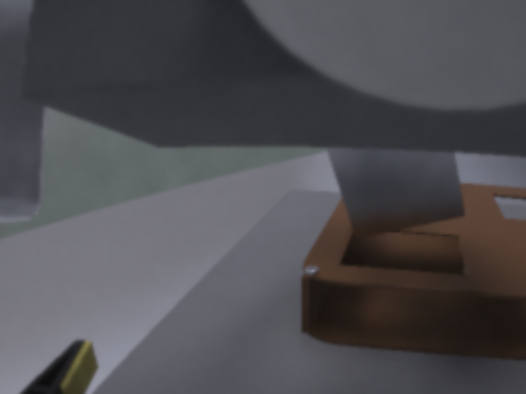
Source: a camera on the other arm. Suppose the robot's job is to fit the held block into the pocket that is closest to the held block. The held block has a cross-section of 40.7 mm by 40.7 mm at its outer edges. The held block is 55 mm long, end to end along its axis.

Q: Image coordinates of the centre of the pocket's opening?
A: [404, 246]
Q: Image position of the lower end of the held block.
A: [405, 198]
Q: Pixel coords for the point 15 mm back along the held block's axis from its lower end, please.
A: [397, 166]
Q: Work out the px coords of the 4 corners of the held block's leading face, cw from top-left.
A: [356, 183], [446, 163], [463, 216], [358, 238]
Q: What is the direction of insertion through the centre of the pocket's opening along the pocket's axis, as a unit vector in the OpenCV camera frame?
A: [0.00, 0.93, 0.38]
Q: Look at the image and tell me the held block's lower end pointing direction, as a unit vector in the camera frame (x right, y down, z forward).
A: [0.30, 0.74, 0.60]
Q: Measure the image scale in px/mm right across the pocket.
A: 2.5
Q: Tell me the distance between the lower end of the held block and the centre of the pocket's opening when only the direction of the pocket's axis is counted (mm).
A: 20.4
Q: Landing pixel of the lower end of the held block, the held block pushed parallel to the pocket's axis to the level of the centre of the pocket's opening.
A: [402, 247]
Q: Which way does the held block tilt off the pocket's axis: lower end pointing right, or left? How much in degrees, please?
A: 14.2° right
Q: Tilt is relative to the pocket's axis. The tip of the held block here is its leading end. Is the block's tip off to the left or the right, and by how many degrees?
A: The right, 14.2°
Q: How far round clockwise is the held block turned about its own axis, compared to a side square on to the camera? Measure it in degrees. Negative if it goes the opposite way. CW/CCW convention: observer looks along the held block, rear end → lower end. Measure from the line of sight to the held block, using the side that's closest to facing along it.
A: 2.1
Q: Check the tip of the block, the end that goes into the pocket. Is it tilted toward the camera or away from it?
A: Away from it
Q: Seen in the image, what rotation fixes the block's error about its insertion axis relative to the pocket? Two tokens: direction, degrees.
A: clockwise 5.9
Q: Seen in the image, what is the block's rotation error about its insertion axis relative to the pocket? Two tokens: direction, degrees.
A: anticlockwise 5.9
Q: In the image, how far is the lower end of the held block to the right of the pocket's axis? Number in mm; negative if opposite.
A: -0.8
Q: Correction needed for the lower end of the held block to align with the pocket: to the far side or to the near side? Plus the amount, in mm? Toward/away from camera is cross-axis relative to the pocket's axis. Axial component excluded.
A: Unclear from this view: somewhere between 8.0 mm to the near side and 3.0 mm to the far side. I'd look again from closer, or from another side.
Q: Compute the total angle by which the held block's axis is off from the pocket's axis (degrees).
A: 24.3
